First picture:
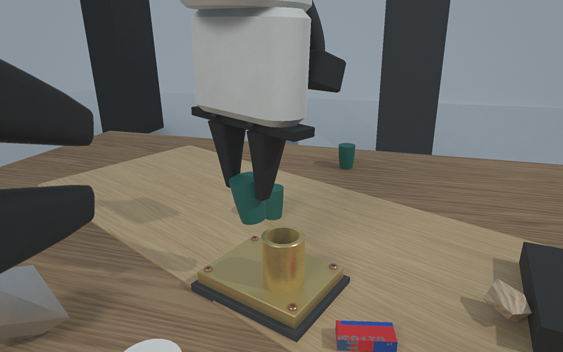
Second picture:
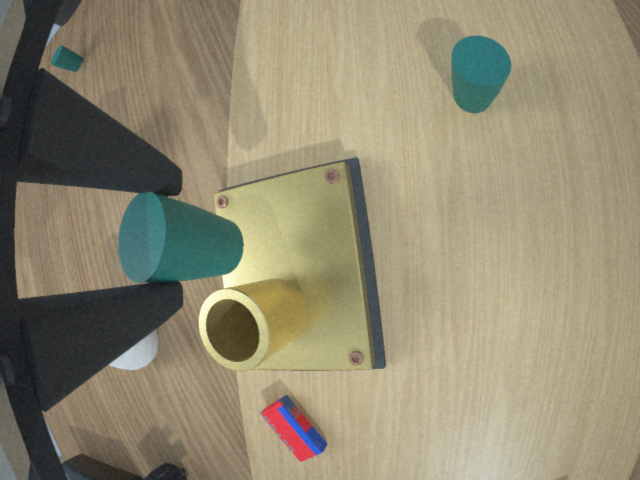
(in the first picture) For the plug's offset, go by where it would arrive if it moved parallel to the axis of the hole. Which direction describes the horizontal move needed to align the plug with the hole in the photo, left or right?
Right
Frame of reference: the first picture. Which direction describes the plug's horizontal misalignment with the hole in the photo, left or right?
Left
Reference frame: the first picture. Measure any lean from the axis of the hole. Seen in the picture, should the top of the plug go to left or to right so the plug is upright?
right
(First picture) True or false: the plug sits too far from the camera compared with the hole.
True
